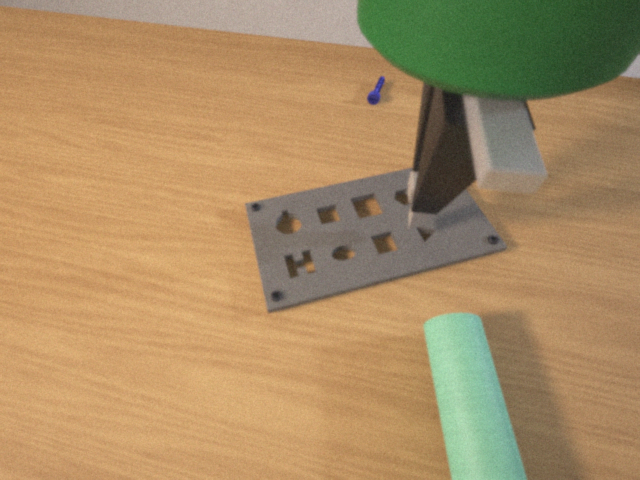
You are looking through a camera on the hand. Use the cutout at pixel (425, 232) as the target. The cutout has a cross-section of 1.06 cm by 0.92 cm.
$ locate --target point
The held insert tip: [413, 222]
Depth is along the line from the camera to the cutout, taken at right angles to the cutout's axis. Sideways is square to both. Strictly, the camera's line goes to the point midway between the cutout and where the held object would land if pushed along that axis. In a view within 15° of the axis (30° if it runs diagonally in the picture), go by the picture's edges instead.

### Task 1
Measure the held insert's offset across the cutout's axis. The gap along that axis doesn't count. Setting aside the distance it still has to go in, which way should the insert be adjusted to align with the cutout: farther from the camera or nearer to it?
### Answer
Farther

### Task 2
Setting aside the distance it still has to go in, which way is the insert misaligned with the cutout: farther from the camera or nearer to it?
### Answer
Nearer

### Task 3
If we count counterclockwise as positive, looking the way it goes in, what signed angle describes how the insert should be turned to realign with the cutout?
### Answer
24°
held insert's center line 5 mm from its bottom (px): [415, 215]
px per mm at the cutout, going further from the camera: 1.5
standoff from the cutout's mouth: 12 mm
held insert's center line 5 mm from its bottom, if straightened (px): [416, 216]
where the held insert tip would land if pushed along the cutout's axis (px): [408, 236]
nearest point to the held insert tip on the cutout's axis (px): [431, 218]
